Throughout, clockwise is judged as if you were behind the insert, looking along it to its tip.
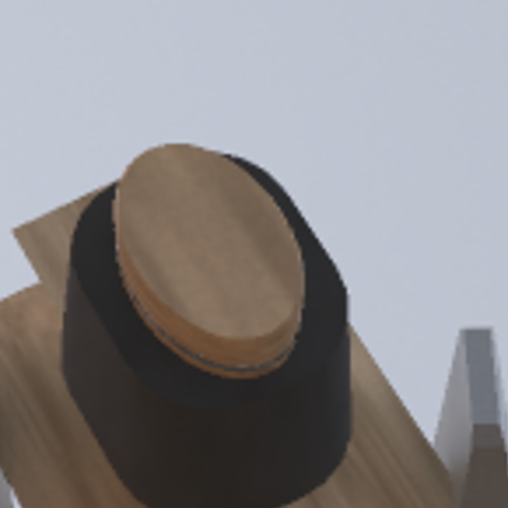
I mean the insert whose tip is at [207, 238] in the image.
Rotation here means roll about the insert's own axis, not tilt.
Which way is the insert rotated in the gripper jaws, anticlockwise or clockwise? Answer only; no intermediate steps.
Clockwise
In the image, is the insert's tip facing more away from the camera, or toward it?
Toward
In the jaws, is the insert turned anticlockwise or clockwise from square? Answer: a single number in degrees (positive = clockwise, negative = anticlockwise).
28.1
